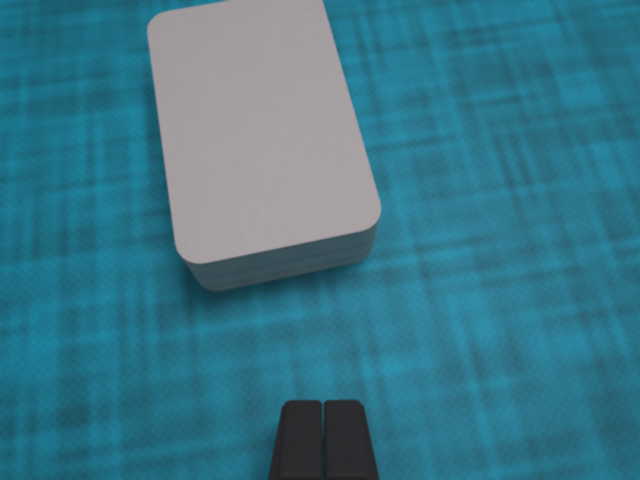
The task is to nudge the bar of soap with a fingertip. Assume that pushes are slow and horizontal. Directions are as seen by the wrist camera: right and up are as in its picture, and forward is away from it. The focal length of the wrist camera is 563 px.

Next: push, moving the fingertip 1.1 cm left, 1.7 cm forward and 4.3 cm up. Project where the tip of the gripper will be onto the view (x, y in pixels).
(281, 233)

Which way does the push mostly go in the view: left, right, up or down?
up

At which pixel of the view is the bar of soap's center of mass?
(260, 135)

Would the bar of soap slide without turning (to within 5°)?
Yes.
